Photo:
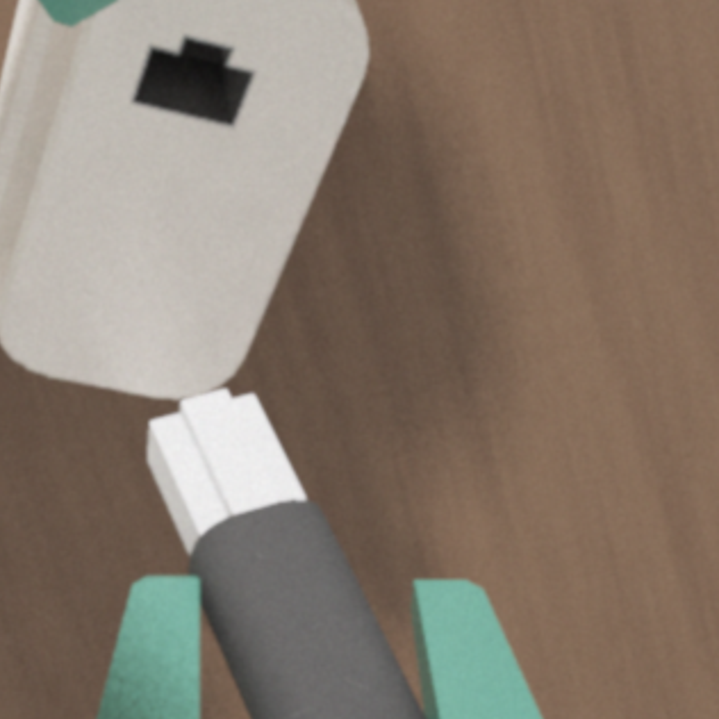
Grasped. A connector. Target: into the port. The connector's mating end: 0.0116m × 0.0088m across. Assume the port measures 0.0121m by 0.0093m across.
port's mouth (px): (192, 87)
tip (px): (199, 425)
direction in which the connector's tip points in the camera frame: [-0.34, -0.75, 0.56]
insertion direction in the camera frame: [-0.06, -0.62, 0.78]
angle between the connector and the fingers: 28°
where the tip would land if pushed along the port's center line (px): (175, 247)
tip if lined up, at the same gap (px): (221, 254)

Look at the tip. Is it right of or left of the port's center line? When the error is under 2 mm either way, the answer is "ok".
left

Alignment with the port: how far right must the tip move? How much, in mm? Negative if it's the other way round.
4.7

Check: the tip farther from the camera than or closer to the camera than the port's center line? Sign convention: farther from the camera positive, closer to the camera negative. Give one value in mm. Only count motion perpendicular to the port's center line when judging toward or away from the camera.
21.3

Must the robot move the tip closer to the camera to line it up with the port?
yes

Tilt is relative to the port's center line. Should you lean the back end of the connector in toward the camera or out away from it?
toward

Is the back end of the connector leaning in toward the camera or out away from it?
away

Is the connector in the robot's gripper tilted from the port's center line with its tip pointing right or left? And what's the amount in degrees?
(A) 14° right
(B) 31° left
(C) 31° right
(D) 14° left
D

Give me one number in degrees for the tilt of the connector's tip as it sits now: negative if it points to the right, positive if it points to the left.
+14°

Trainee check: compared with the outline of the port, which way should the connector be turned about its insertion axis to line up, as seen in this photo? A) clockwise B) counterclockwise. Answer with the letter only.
A
